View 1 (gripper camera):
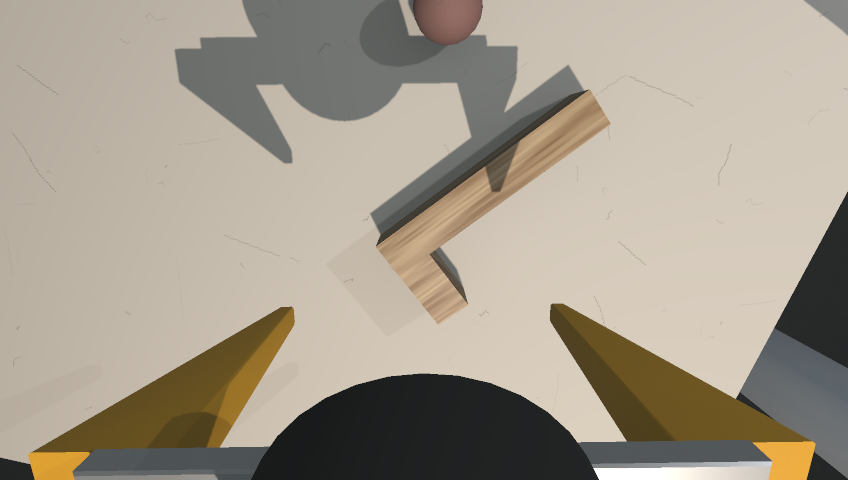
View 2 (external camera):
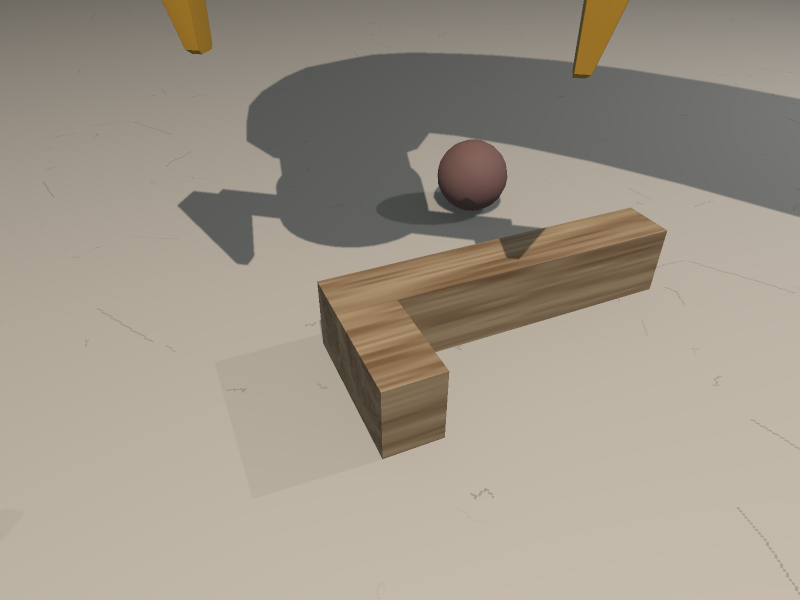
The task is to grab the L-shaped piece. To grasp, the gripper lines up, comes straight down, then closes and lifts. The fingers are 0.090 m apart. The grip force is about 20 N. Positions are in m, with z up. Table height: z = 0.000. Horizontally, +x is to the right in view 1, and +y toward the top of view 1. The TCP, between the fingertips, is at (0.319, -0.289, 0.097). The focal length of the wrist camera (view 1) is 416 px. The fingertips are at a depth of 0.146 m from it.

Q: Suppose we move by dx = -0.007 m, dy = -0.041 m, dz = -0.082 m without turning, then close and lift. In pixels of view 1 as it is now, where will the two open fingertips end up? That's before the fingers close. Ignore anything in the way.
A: (330, 321) and (489, 319)

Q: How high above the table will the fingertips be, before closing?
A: 0.015 m

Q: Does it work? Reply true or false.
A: false
